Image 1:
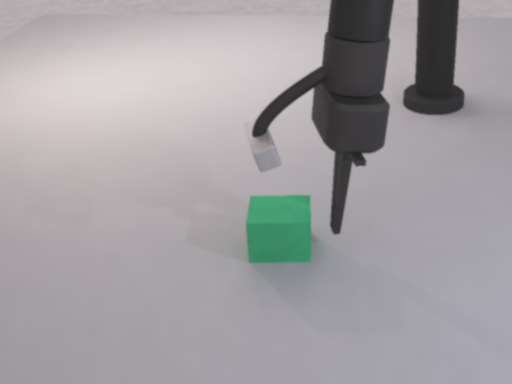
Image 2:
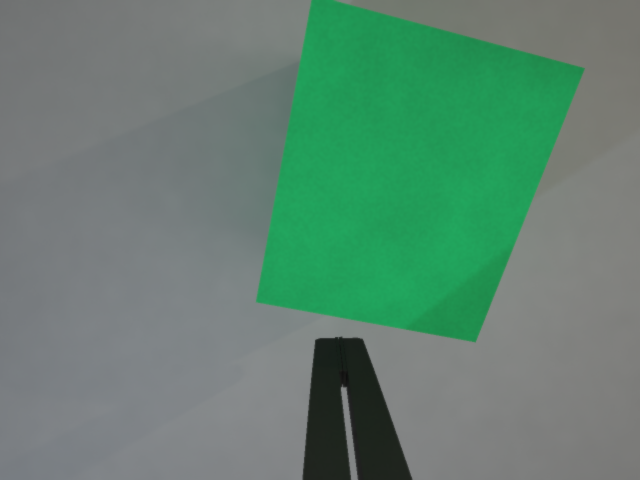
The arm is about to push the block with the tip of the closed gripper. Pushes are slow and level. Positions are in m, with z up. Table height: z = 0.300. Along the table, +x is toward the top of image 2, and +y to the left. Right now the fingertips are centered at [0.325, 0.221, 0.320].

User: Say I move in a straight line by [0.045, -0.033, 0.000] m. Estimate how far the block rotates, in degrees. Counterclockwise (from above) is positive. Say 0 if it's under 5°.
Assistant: 30

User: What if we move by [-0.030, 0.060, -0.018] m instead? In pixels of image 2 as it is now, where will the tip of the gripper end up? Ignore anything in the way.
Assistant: [191, 384]

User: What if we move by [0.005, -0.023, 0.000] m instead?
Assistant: [404, 329]
